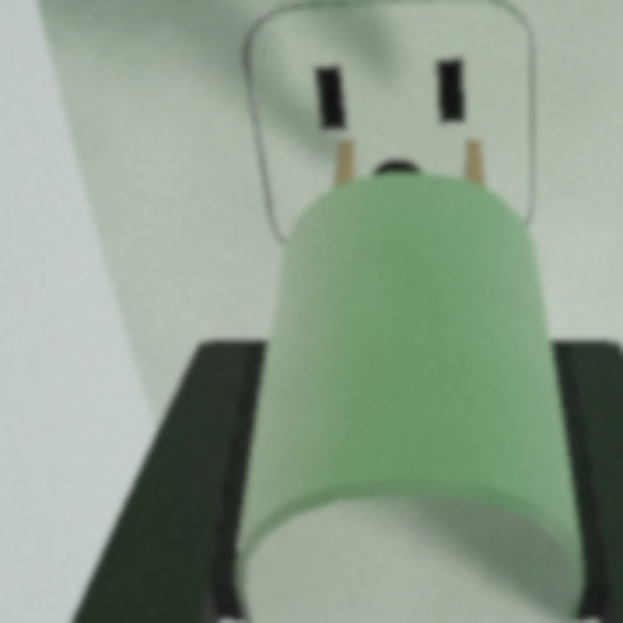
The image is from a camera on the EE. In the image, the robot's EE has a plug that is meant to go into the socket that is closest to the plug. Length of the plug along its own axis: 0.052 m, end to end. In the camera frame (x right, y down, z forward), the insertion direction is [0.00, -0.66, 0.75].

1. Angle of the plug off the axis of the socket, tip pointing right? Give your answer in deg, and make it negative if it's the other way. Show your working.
Tip at (409, 206)
50 mm back along its center line: (409, 603)
If it were straight, that would be at (409, 603)
The difference has a component of 0.0 px right
At about 14.38 px/mm, that's 0.0 / 14.38 = 0.0 mm
Its back end leans asin(0.0 / 50) = 0° that way
Answer: 0
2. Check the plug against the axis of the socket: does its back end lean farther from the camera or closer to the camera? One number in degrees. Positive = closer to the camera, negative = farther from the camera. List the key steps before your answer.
If it were straight, the plug would be seen about 33° from end-on
It's seen about 33° from end-on
Its back end leans 33 - 33 = 0°
Answer: 0
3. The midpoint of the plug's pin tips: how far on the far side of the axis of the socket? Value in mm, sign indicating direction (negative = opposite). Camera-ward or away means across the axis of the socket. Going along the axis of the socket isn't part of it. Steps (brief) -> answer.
Tip at (409, 206), socket at (394, 136)
Gap along the axis ≈ 7.1 mm
Pushed straight in, it lands at (409, 171)
Its miss has a component of 35.1 px farther from the camera
Scale that way ≈ 7.88 px/mm
Offset = 35.1 / 7.88 = 4.5 mm
Answer: 4.5
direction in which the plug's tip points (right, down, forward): [0.00, -0.66, 0.75]
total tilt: 0°
